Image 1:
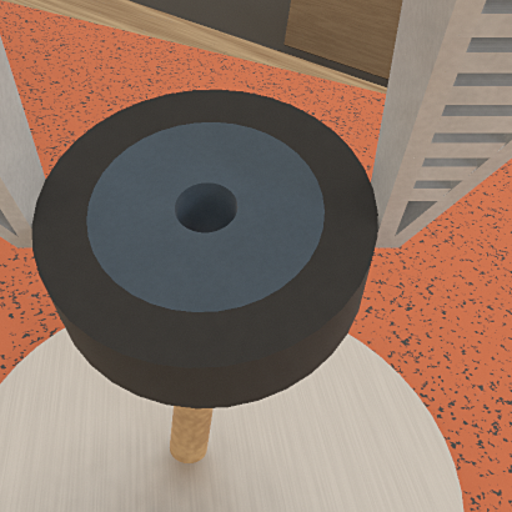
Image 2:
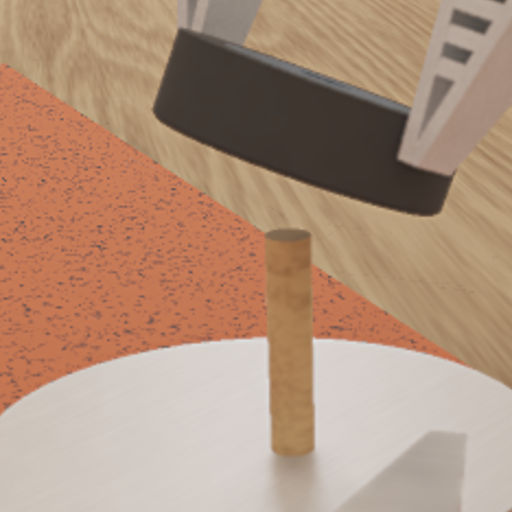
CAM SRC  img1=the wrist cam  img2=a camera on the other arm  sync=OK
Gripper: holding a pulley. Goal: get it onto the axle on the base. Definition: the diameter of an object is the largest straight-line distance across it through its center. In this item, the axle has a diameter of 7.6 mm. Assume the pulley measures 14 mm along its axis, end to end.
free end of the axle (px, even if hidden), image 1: (206, 305)
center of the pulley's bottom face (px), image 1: (211, 261)
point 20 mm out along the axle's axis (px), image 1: (218, 206)
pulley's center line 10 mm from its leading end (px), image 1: (207, 224)
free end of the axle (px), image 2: (287, 234)
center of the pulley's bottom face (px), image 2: (296, 165)
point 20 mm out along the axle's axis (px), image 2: (284, 112)
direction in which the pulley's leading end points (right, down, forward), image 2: [-0.34, 0.92, 0.18]
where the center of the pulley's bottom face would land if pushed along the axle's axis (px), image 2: (298, 232)
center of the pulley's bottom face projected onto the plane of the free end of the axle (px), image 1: (204, 314)

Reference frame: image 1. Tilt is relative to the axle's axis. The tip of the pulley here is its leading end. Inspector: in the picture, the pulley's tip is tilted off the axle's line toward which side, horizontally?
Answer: Right

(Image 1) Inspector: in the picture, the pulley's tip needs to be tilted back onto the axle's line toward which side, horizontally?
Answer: Left

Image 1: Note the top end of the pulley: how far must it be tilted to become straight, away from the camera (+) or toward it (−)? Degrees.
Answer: 21°

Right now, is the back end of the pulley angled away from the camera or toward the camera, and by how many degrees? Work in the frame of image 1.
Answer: Toward the camera, 21 degrees

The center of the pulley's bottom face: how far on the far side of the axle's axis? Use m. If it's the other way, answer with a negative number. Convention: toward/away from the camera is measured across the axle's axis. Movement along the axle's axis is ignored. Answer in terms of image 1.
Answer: -0.002

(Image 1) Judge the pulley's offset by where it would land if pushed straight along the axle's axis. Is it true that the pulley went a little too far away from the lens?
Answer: No

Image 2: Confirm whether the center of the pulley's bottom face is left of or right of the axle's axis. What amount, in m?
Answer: right, 0.002 m
